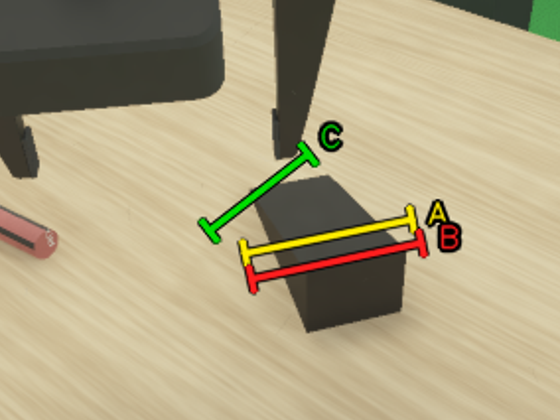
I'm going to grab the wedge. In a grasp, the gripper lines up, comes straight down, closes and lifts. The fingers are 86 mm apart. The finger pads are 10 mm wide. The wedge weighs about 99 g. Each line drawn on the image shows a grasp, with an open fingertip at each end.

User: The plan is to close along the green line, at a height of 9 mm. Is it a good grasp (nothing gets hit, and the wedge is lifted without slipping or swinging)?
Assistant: No
